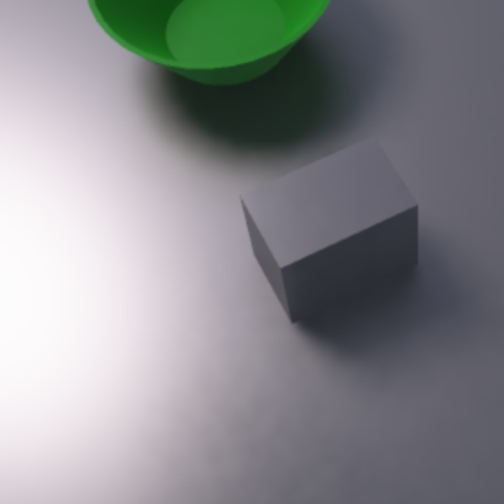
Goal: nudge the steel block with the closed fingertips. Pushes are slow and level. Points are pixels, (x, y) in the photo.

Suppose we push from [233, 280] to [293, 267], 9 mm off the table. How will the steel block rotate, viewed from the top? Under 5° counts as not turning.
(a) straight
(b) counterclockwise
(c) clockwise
a
